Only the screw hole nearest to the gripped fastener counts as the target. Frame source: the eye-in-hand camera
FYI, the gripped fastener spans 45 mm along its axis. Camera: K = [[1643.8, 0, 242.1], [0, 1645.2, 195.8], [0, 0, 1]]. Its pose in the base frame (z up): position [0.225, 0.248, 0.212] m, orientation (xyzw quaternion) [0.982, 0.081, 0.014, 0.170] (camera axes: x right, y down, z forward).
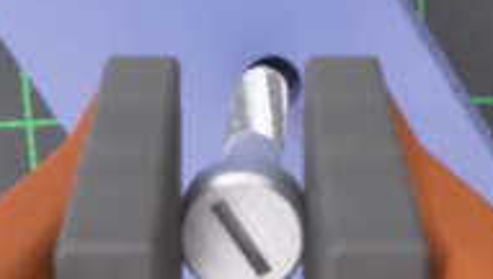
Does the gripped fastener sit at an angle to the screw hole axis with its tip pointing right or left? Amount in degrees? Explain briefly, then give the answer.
Tip at x=261, y=92
30 mm back along its center line: x=249, y=181
If it were straight, that would be at x=265, y=180
The difference has a component of 15.9 px left
At about 10.64 px/mm, that's 15.9 / 10.64 = 1.5 mm
Its tail end leans asin(1.5 / 30) = 3° that way, so its tip points right
Answer: 3° right

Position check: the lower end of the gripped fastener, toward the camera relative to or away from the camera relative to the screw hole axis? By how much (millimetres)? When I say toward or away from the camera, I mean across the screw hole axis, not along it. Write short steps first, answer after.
Tip at x=261, y=92, screw hole at x=272, y=84
Gap along the axis ≈ 1.4 mm
Pushed straight in, it lands at x=261, y=89
Its miss has a component of 3.9 px away from the camera
Scale that way ≈ 8.62 px/mm
Offset = 3.9 / 8.62 = 0.5 mm
Answer: 0.5 mm away

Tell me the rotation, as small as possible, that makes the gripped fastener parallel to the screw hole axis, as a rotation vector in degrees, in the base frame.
[-1, 3, 0]

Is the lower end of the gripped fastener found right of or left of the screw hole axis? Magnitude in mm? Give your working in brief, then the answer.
Tip at x=261, y=92, screw hole at x=272, y=84
Gap along the axis ≈ 1.4 mm
Pushed straight in, it lands at x=261, y=89
Its miss has a component of 10.9 px left
Scale that way ≈ 8.94 px/mm
Offset = 10.9 / 8.94 = 1.2 mm
Answer: 1.2 mm left

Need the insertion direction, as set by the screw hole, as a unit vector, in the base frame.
[0.00, 0.00, -1.00]

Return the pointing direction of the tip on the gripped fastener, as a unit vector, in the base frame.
[0.05, 0.01, -1.00]

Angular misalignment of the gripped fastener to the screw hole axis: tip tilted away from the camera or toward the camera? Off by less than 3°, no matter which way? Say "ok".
ok

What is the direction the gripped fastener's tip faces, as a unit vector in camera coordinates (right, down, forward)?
[0.05, -0.34, 0.94]
